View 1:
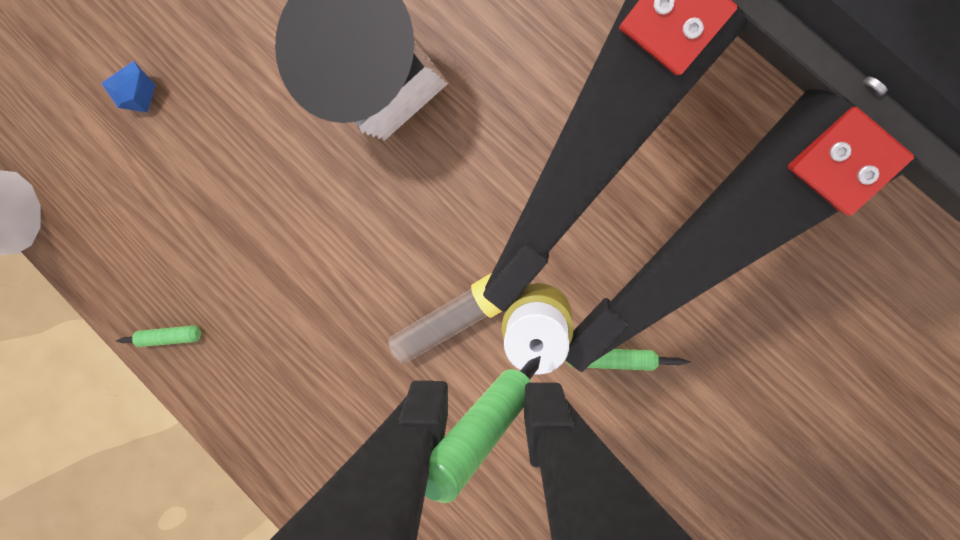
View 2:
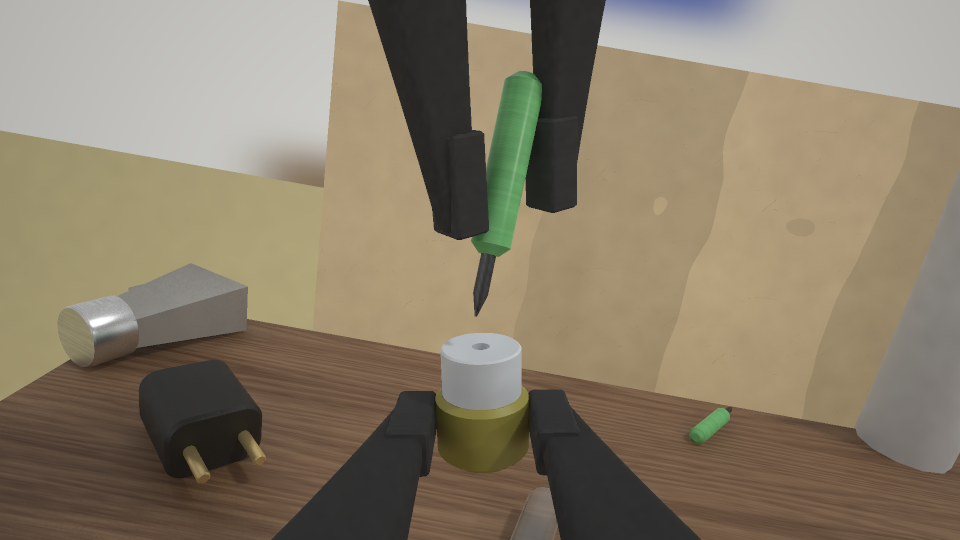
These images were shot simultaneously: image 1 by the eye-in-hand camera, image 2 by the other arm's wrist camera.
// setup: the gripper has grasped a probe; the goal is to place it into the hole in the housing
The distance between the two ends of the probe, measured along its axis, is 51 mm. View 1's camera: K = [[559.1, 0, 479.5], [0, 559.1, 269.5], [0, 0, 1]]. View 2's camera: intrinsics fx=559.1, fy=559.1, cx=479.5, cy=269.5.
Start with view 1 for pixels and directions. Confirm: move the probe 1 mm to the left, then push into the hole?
No. Swing the probe's back end 20° to the right and 5° nearer to the camera, pivoting on its leading end. Then make that move, and guide it straight in.

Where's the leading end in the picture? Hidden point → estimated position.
(540, 356)

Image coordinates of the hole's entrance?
(536, 345)

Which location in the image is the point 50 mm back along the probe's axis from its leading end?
(432, 487)

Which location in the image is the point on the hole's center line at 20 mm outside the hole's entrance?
(534, 381)

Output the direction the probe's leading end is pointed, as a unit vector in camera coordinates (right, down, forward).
[0.46, -0.32, 0.83]

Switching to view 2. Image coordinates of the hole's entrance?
(480, 346)

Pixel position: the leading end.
(475, 316)

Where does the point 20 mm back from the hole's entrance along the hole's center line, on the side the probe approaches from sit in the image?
(478, 252)

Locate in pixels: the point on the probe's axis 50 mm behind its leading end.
(525, 78)

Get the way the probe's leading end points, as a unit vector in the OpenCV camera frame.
[-0.20, 0.98, -0.04]

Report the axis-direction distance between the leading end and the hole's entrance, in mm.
7 mm

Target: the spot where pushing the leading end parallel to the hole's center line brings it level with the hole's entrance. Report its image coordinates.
(476, 347)

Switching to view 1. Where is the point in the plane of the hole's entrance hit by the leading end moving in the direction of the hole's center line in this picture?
(540, 345)
